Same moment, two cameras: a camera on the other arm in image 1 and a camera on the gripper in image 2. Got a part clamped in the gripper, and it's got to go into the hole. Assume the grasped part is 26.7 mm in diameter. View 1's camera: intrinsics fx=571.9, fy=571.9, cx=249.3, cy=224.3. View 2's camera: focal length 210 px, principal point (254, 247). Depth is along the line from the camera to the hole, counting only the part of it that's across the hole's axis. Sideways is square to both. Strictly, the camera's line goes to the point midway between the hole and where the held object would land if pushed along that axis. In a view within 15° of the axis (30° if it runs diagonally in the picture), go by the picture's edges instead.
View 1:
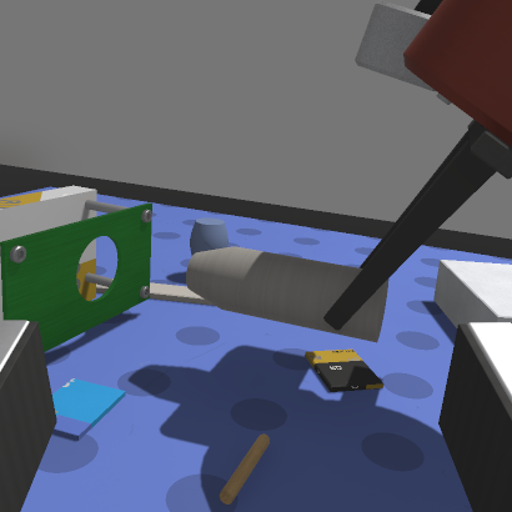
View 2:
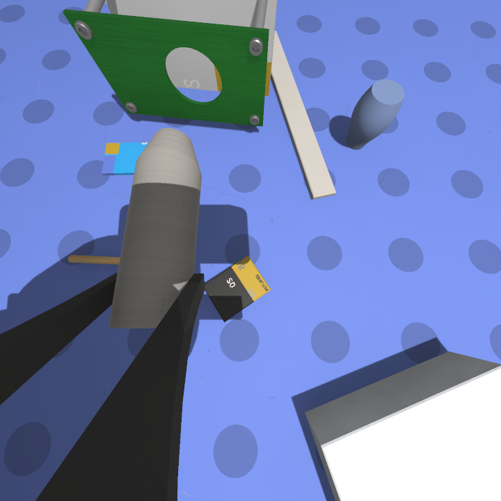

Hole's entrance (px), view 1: (100, 268)
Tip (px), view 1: (194, 271)
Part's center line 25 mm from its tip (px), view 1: (249, 282)
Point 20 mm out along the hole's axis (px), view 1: (135, 277)
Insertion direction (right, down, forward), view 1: [-0.90, -0.17, 0.41]
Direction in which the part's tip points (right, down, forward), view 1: [-0.94, -0.15, 0.32]
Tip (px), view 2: (174, 141)
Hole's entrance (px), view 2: (194, 79)
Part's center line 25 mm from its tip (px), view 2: (168, 191)
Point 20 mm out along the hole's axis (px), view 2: (187, 108)
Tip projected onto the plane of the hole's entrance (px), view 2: (193, 63)
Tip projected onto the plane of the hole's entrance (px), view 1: (102, 249)
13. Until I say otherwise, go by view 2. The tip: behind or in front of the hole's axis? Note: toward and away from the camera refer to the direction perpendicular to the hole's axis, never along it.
In front
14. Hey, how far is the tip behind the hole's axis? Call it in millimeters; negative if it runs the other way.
-9
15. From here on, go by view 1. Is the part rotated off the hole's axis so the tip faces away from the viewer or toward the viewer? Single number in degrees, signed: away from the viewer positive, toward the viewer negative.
-5
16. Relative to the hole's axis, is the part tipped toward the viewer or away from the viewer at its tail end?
Away
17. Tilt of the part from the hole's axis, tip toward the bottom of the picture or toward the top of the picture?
Down
